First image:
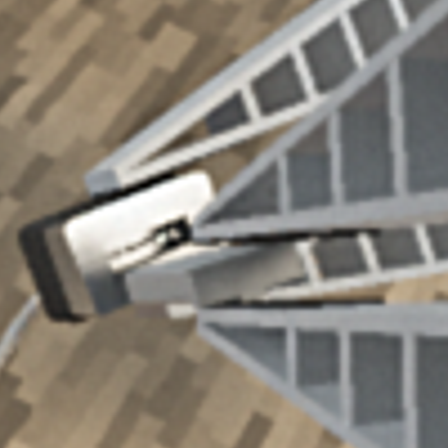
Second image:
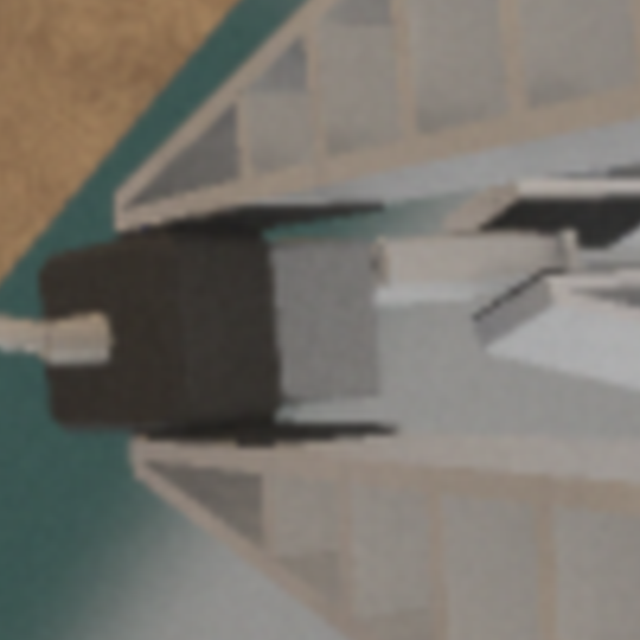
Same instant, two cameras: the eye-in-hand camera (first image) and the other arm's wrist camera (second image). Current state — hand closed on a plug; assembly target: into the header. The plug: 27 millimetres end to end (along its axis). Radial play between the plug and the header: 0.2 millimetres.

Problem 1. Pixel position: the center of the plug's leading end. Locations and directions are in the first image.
(171, 275)

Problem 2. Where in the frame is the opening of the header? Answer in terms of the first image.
(151, 243)

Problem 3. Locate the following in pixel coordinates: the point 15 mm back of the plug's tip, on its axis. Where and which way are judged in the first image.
(212, 273)

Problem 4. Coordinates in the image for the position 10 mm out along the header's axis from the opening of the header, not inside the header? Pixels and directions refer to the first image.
(176, 240)

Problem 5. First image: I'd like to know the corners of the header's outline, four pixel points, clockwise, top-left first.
(103, 245), (187, 212), (198, 242), (115, 276)

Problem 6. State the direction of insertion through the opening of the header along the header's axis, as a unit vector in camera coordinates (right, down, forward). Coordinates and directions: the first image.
[-0.38, 0.01, 0.93]

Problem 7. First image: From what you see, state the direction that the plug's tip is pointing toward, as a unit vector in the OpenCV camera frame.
[-0.37, 0.01, 0.93]

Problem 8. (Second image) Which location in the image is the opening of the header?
(303, 324)

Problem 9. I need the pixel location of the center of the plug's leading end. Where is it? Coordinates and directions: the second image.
(346, 274)

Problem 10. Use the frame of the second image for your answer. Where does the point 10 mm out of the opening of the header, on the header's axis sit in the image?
(380, 319)

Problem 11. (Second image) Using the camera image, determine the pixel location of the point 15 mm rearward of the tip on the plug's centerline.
(454, 269)

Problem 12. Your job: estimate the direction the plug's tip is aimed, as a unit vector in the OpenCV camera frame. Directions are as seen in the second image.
[-0.90, 0.08, -0.43]

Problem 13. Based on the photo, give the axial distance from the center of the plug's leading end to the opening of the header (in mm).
7.2 mm

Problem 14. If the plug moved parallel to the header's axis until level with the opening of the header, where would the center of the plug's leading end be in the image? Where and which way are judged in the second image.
(291, 277)

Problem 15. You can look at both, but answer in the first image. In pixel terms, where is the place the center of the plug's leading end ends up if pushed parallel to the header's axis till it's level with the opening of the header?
(153, 276)

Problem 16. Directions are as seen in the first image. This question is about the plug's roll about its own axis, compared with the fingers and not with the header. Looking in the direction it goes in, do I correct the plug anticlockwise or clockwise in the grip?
clockwise

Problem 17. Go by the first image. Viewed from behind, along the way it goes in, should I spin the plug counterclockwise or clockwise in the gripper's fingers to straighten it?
clockwise

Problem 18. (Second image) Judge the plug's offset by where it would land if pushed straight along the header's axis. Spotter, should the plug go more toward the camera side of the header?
Yes

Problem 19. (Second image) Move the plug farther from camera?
No

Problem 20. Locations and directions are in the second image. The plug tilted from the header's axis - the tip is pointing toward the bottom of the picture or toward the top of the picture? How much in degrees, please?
0°
